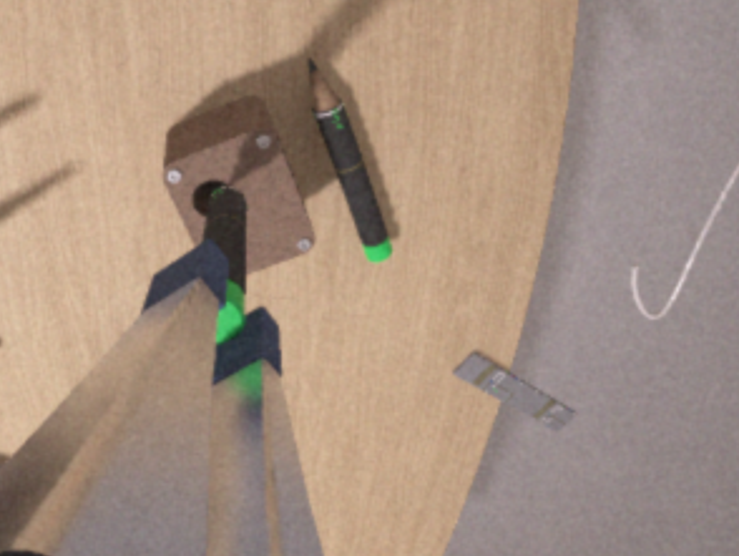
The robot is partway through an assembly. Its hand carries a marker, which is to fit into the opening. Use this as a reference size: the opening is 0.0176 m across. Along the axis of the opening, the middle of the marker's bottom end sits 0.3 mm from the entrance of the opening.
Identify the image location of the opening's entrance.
(213, 199)

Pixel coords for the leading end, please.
(229, 185)

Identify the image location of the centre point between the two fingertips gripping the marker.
(216, 302)

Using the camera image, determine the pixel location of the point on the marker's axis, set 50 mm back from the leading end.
(225, 231)

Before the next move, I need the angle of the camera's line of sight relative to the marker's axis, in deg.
18°

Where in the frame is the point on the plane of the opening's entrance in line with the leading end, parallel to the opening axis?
(229, 185)

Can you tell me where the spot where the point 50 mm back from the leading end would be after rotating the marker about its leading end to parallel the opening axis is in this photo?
(238, 252)

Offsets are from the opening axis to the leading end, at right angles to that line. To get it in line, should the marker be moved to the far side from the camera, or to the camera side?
To the far side from the camera, 6 mm.

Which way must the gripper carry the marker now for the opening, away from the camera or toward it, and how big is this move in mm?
Away from the camera, 6 mm.

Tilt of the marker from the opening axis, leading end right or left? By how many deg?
right, 4°

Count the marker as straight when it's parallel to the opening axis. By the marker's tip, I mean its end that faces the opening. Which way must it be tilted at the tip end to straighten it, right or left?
left

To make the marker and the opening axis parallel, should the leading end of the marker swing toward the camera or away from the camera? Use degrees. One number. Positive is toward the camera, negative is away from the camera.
9
